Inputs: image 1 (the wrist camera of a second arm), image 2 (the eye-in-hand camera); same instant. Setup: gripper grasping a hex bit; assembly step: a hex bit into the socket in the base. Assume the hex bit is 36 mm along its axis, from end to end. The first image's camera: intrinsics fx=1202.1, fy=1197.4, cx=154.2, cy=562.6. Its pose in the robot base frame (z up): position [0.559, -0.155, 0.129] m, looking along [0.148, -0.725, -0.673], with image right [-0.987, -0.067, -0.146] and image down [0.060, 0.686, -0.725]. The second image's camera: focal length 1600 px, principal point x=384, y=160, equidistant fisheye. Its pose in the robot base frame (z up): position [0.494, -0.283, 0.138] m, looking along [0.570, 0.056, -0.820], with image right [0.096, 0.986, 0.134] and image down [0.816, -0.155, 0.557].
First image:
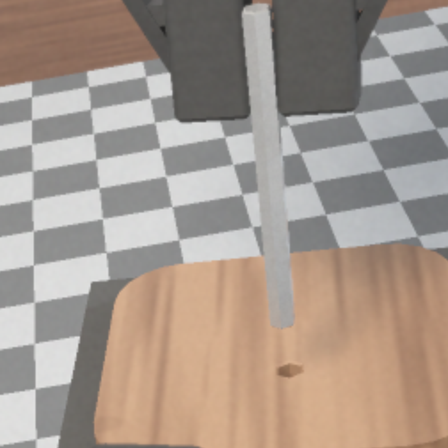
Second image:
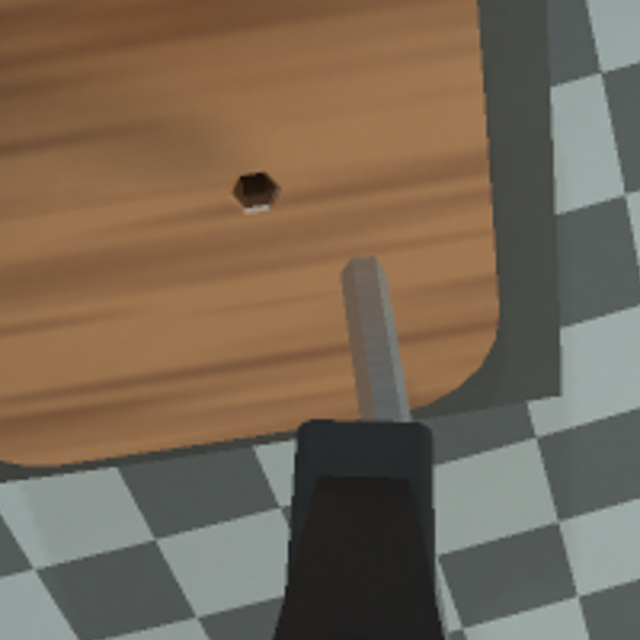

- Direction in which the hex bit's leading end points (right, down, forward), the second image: [-0.11, -0.56, 0.82]
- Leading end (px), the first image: x=282, y=323
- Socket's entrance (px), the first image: x=289, y=368
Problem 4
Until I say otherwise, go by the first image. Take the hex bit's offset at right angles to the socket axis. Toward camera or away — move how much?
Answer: 6.8 mm away from the camera.
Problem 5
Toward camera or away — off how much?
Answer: 6.8 mm toward the camera.
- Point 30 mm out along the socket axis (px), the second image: x=289, y=477
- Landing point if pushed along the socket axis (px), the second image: x=344, y=179
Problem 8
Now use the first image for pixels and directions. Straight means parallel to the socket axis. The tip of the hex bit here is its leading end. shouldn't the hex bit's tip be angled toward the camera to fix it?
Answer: no
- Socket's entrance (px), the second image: x=254, y=192
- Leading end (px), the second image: x=362, y=271
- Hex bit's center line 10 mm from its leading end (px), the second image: x=377, y=366
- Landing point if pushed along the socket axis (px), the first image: x=289, y=399
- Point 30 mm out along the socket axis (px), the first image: x=270, y=147
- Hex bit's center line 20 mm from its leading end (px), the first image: x=269, y=162
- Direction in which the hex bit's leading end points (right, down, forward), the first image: [0.14, 0.74, 0.65]
